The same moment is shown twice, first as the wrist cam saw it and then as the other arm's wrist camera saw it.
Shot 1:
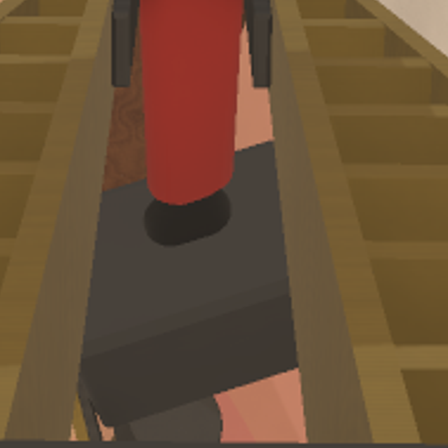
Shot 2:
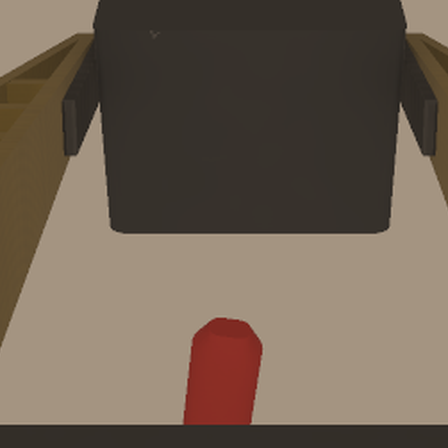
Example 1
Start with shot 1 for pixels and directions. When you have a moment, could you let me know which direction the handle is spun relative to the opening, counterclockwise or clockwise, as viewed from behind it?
Counterclockwise

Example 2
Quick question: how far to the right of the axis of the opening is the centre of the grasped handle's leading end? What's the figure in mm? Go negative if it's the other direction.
1.4

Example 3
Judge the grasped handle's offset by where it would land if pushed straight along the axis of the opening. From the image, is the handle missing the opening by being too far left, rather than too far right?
No

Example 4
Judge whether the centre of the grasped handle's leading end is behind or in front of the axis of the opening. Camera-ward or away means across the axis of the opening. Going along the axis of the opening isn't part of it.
in front

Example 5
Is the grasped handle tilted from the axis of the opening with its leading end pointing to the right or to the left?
left
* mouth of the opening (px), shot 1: (187, 214)
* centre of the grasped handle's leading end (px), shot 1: (190, 187)
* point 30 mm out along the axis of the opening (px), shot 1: (166, 128)
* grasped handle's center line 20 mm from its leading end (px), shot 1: (190, 117)
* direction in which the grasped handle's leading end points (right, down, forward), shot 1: [0.00, 0.62, 0.79]
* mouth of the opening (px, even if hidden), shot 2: (233, 172)
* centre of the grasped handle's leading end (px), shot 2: (229, 327)
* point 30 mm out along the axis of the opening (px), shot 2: (235, 304)
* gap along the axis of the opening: 26.9 mm
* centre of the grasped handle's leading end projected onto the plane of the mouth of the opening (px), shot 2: (228, 205)
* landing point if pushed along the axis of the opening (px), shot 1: (207, 261)
